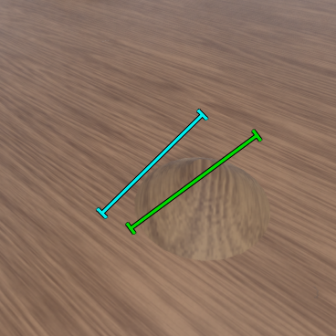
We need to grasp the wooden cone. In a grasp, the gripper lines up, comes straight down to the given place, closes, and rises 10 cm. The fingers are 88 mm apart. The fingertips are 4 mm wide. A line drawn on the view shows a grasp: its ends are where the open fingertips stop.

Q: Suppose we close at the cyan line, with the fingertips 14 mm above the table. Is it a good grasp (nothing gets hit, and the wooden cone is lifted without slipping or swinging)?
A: No.
